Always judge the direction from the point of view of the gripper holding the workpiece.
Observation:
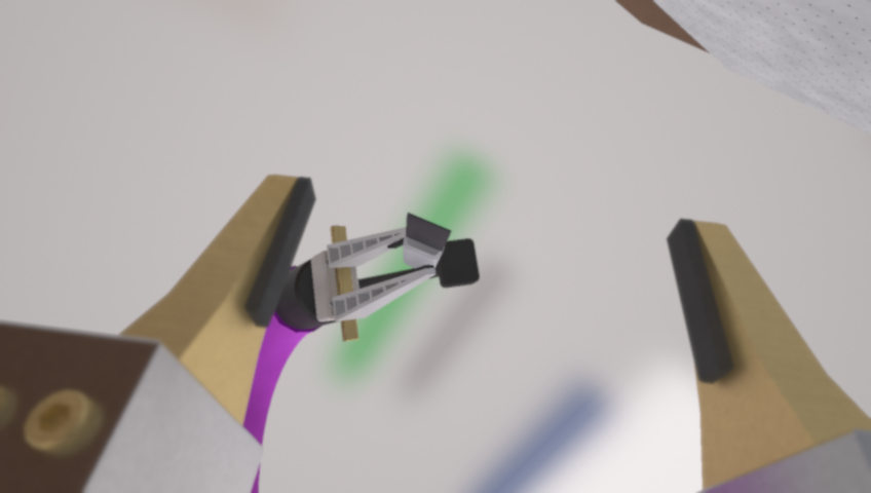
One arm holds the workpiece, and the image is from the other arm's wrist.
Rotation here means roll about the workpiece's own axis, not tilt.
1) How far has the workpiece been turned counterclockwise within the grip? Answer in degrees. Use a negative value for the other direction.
31
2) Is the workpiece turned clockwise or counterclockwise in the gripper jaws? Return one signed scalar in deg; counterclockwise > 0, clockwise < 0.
31
